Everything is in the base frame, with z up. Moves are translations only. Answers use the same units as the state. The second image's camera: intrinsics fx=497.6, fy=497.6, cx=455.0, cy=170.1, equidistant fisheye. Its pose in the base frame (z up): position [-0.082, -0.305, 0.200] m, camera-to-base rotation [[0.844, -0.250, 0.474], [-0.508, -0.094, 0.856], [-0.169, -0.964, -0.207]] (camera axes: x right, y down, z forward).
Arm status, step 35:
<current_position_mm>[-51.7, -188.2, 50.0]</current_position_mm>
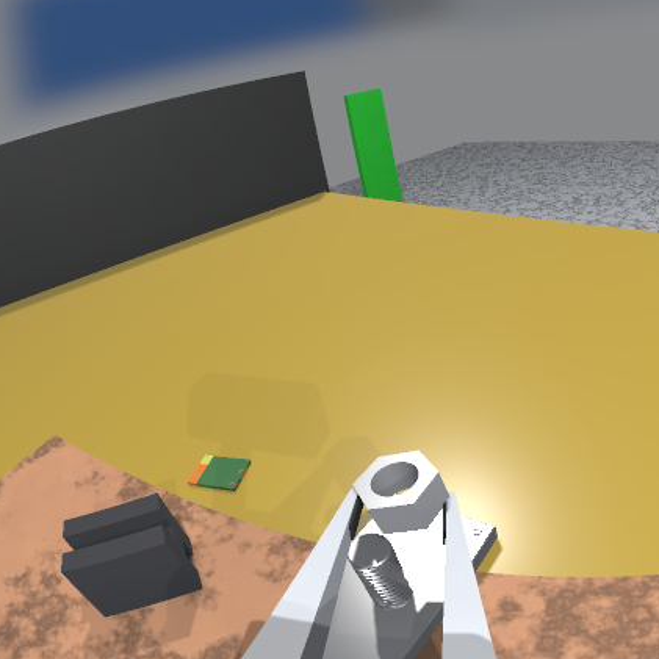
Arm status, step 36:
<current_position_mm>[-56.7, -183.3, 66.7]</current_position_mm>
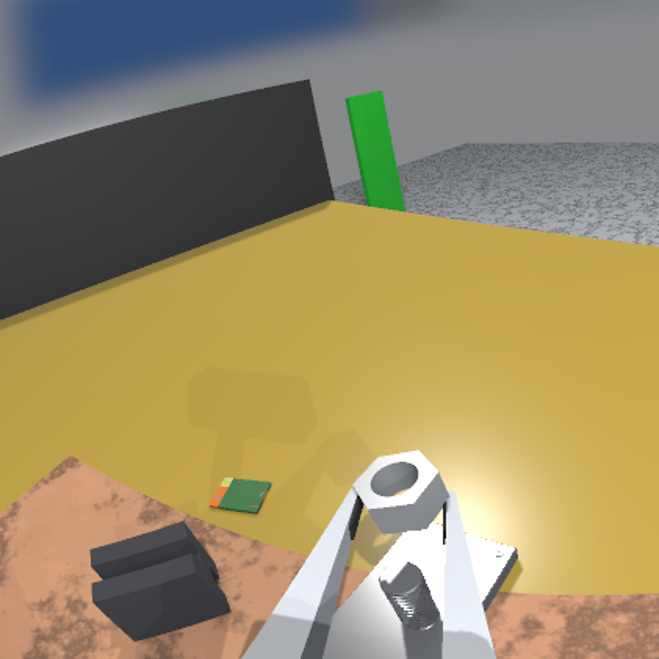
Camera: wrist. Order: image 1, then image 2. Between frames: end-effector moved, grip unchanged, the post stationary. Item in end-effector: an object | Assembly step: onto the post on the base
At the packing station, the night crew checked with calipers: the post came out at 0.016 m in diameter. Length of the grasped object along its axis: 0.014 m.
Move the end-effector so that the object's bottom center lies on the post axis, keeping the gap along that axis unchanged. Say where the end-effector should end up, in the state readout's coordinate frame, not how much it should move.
[-71.0, -192.5, 66.7]
